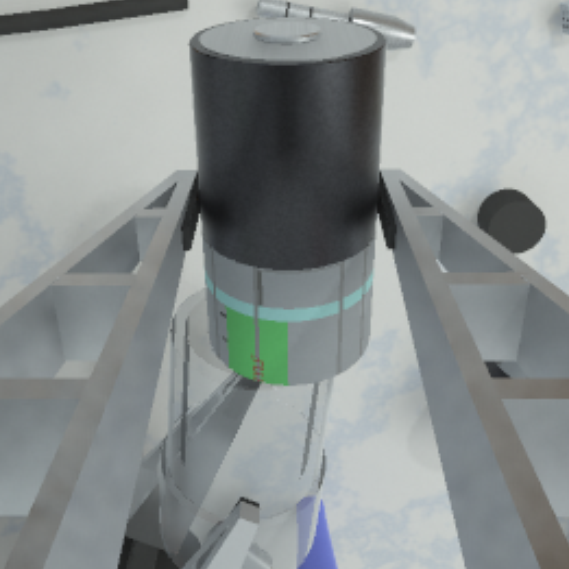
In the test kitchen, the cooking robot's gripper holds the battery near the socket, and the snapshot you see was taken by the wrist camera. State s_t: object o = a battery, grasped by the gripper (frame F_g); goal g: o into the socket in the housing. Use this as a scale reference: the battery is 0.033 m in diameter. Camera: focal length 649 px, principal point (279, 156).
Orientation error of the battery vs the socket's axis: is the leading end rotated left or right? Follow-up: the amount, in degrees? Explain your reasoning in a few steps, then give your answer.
Leading end at (289, 328)
50 mm back along its center line: (287, 98)
If it were straight, that would be at (316, 99)
The difference has a component of 28.9 px left
At about 5.72 px/mm, that's 28.9 / 5.72 = 5.1 mm
Its back end leans asin(5.1 / 50) = 6° that way, so its leading end points right
So: Right, 6°

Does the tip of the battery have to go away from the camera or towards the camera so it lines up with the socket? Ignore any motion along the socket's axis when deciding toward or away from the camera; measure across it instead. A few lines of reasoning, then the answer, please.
Leading end at (289, 328), socket at (256, 327)
Gap along the axis ≈ 13.5 mm
Pushed straight in, it lands at (283, 379)
Its miss has a component of 48.6 px towards the camera
Scale that way ≈ 3.0 px/mm
Offset = 48.6 / 3.0 = 16.2 mm
So: Away

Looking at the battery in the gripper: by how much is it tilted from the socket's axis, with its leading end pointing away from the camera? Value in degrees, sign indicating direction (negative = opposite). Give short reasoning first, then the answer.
Leading end at (289, 328)
50 mm back along its center line: (287, 98)
If it were straight, that would be at (316, 99)
The difference has a component of 0.6 px towards the camera
At about 1.82 px/mm, that's 0.6 / 1.82 = 0.3 mm
Its back end leans asin(0.3 / 50) = 0° that way
So: 0
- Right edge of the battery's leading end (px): (369, 331)
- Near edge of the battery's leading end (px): (285, 387)
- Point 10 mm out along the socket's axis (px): (259, 292)
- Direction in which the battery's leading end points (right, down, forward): [0.01, 0.91, 0.41]
